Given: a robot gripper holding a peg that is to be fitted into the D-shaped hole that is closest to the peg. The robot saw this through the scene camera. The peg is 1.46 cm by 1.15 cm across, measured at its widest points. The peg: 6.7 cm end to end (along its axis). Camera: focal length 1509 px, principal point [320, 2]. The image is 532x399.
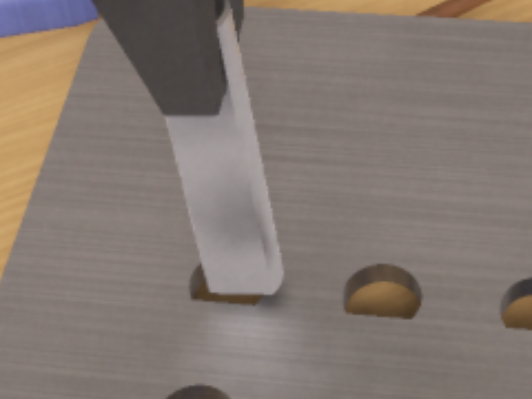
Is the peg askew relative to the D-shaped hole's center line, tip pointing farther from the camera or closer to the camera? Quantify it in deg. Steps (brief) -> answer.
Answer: If it were straight, the peg would be seen about 36° from end-on
It's seen about 42° from end-on
Its top leans 42 - 36 = 6° farther from the camera, so its tip points closer to the camera
Answer: 6 degrees closer
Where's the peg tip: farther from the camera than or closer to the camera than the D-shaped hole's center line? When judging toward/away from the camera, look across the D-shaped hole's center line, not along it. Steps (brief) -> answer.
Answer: Tip at [245, 278], D-shaped hole at [228, 283]
Gap along the axis ≈ 1.9 mm
Pushed straight in, it lands at [246, 284]
Its miss has a component of 4.9 px closer to the camera
Scale that way ≈ 4.32 px/mm
Offset = 4.9 / 4.32 = 1.1 mm
Answer: closer
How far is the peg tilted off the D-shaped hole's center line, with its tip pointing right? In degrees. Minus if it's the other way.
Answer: 1
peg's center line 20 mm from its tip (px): [229, 206]
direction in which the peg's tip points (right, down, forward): [0.12, 0.77, 0.63]
